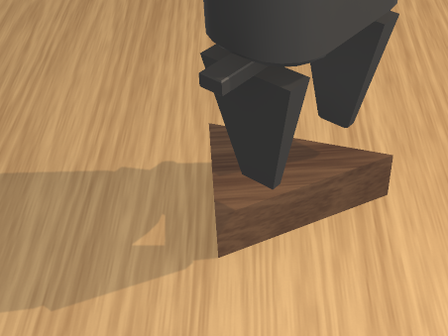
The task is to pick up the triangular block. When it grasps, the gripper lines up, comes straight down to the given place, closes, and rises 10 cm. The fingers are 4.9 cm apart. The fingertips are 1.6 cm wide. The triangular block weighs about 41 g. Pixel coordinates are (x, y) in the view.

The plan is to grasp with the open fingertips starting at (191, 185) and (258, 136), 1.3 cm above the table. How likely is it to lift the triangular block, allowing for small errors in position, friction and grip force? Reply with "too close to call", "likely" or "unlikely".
too close to call
